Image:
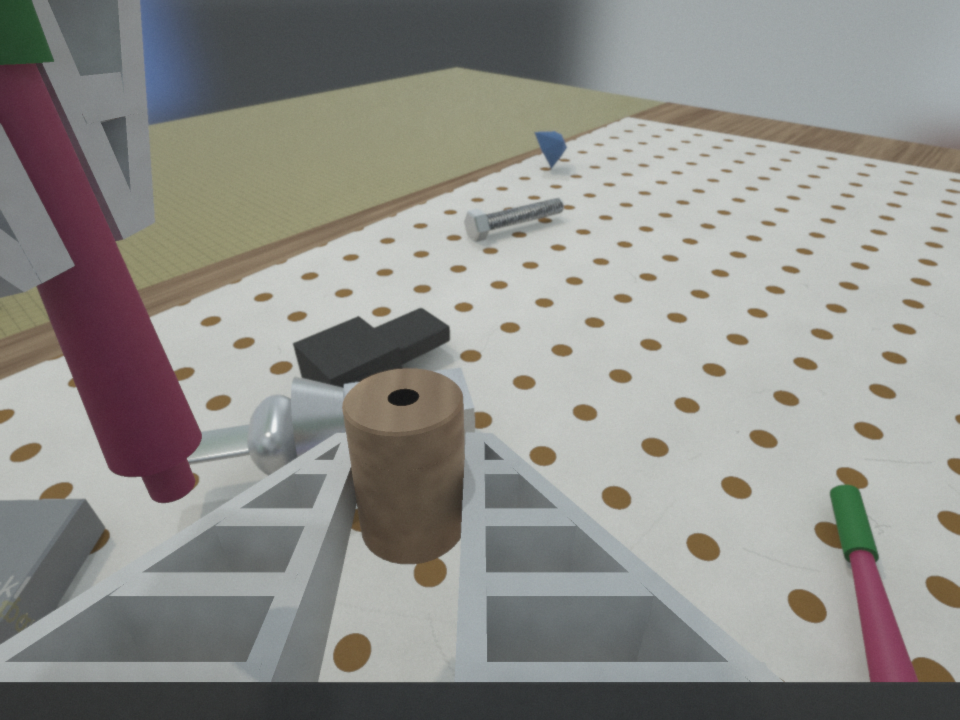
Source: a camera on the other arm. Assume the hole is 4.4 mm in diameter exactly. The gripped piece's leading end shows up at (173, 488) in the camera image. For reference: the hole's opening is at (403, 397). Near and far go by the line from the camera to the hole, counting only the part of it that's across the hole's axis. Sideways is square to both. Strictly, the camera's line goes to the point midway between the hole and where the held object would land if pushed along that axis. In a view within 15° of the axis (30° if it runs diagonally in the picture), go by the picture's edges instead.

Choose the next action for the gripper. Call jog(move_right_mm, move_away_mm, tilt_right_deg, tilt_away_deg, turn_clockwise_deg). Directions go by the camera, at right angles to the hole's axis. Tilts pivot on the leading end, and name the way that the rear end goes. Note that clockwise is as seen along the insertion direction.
jog(25.9, 16.3, 2, 1, 0)
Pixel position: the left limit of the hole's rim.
(387, 400)
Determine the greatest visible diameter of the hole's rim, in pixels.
32 px
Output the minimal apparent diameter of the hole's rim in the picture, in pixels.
17 px
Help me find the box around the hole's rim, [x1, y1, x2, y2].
[387, 388, 419, 406]
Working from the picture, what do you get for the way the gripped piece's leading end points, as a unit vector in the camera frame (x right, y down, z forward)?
[0.02, 0.86, 0.52]
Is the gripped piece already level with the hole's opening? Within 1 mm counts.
No
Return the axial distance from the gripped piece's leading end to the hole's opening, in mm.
5.8 mm
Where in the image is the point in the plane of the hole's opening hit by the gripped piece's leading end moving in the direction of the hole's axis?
(189, 533)
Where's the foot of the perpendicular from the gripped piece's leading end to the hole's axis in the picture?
(400, 360)
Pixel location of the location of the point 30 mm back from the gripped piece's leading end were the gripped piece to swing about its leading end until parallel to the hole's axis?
(49, 151)
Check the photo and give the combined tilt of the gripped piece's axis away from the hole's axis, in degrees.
2°
